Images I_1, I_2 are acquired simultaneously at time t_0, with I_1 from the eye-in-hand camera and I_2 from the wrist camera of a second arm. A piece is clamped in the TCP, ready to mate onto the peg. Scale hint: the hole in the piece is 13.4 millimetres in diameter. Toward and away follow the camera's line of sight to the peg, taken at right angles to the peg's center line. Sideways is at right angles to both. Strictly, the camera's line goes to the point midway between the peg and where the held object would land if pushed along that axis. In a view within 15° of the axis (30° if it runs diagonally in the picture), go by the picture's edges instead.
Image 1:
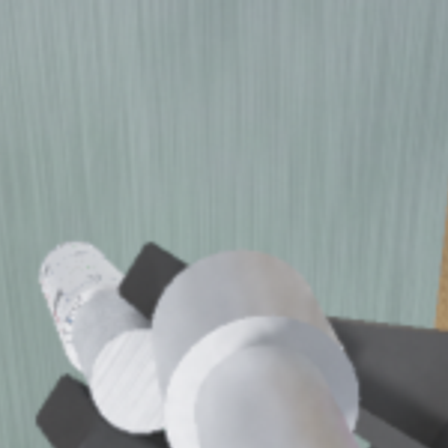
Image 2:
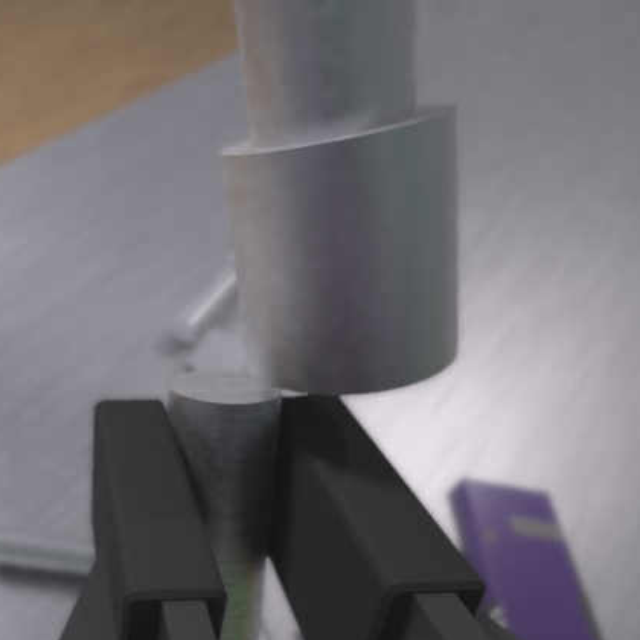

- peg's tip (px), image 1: (142, 381)
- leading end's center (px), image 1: (235, 332)
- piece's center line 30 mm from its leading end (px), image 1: (270, 434)
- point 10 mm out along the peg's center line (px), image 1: (152, 396)
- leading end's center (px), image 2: (345, 354)
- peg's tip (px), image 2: (223, 385)
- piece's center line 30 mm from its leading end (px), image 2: (325, 57)
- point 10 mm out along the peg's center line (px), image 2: (228, 301)
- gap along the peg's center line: 4.9 mm
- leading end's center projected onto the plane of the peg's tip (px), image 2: (340, 397)
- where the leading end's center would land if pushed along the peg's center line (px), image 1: (228, 327)
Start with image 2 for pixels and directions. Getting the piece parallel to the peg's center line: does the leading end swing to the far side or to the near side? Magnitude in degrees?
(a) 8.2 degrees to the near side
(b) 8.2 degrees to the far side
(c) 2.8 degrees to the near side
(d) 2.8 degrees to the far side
a
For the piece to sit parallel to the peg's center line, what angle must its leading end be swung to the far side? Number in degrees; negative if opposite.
-8.2
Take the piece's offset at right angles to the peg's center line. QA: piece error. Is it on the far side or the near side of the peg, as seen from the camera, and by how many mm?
Near side, 0.8 mm
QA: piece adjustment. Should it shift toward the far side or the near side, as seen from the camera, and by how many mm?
Far side, 0.8 mm
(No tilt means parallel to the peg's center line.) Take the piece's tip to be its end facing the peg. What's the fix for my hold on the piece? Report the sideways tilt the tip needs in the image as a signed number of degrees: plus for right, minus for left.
-9.5°
